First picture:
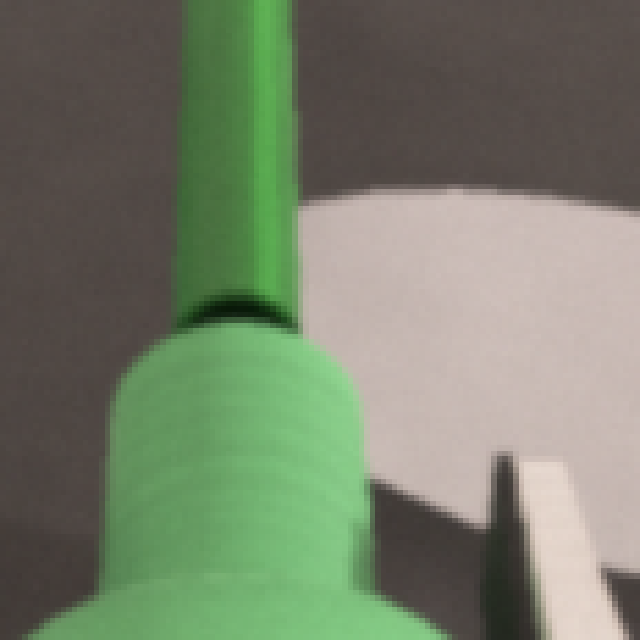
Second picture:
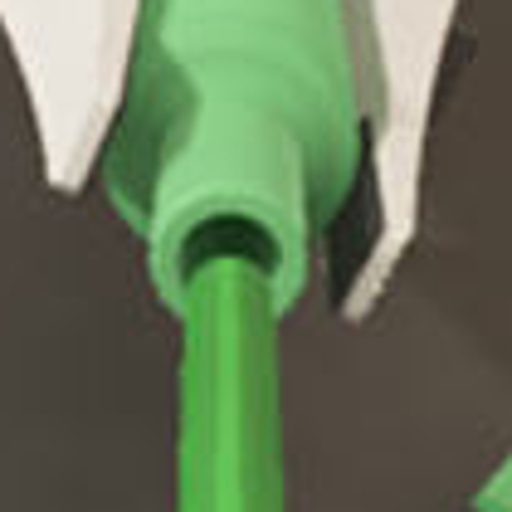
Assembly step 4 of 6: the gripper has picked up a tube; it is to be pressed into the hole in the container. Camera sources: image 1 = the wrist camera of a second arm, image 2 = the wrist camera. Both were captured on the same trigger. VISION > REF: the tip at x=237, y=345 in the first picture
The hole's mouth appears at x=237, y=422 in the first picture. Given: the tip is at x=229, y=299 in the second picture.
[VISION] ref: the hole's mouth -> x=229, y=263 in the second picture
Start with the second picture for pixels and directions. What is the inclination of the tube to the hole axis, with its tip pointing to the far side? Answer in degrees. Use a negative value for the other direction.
0
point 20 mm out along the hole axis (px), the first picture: x=237, y=274
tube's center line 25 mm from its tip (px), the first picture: x=237, y=179
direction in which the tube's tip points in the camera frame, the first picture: [0.00, 0.66, -0.75]
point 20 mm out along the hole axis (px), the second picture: x=230, y=337
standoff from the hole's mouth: 10 mm
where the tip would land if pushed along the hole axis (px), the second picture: x=229, y=263
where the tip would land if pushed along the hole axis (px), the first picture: x=237, y=422
